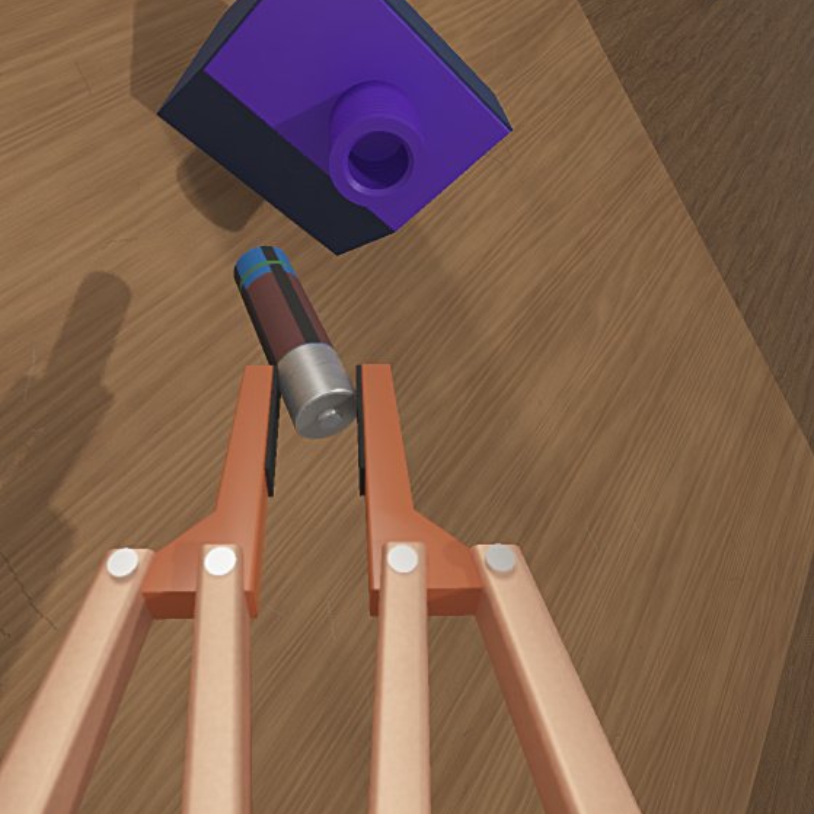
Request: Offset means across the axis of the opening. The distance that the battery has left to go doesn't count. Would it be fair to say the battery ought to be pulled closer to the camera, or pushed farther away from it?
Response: pulled
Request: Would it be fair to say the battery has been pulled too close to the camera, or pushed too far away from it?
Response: pushed
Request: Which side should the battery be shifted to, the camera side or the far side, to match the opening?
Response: The camera side, 12.1 mm.
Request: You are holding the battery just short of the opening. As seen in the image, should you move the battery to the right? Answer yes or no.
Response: Yes
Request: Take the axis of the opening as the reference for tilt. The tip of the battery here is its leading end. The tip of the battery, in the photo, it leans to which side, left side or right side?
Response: left
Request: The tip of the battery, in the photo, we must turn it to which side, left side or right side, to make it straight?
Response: right
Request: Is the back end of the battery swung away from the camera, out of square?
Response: Yes
